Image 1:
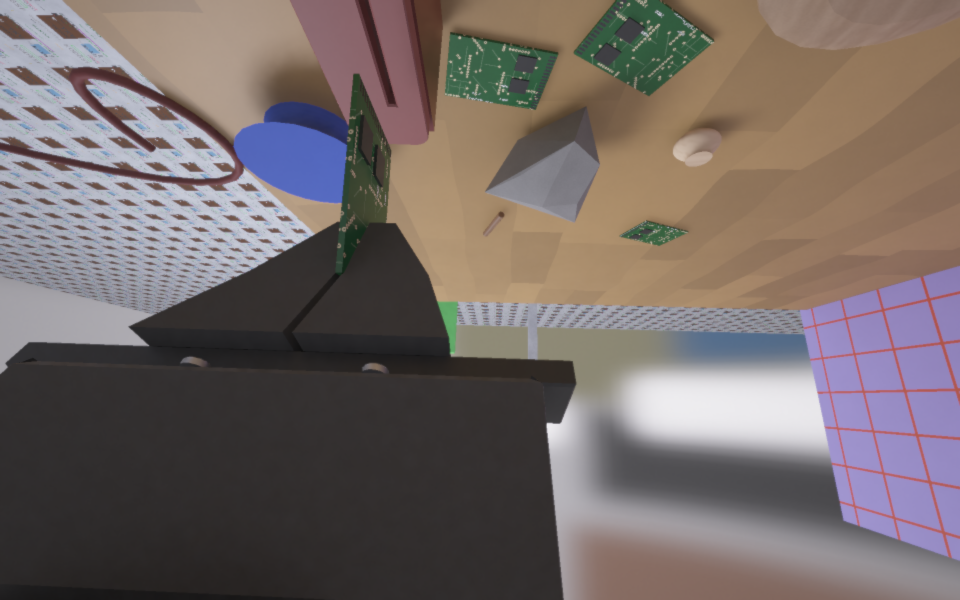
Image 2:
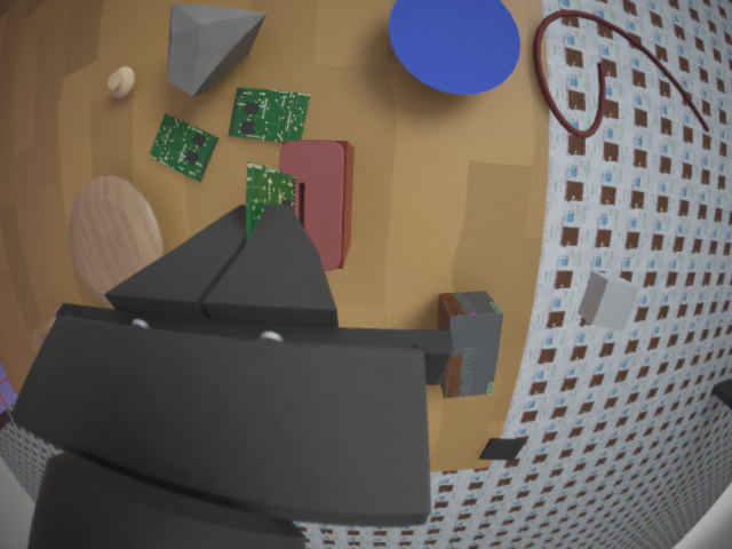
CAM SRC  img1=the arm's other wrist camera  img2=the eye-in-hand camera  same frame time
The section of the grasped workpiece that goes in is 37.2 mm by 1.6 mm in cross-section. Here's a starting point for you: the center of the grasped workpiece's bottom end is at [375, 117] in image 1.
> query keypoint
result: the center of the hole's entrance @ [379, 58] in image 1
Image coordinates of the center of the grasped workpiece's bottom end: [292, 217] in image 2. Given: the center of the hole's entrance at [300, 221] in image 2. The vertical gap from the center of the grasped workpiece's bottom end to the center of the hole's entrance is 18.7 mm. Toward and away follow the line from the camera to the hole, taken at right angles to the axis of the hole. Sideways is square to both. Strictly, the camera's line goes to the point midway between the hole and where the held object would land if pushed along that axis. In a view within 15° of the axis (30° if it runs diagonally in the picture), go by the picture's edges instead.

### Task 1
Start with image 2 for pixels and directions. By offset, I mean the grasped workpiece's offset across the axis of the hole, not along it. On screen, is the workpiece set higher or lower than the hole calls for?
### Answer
higher
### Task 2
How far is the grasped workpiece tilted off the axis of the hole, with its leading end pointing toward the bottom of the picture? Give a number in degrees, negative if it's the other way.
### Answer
7
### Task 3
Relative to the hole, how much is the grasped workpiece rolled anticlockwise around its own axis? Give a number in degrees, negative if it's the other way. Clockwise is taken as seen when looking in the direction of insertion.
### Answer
0
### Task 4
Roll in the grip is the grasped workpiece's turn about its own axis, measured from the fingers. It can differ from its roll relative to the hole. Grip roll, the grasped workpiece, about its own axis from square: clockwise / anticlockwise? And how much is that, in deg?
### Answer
clockwise, 1 degree
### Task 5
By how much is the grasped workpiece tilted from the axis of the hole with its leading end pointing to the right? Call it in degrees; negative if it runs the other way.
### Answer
0
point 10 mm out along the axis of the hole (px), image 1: [375, 83]
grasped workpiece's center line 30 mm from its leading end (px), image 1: [368, 205]
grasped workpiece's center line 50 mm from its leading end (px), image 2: [254, 222]
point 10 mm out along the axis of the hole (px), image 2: [296, 224]
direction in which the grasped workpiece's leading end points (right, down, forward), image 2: [0.03, -0.20, 0.98]
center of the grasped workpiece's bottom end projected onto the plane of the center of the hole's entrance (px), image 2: [301, 212]
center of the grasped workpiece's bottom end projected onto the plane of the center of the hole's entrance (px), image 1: [381, 71]
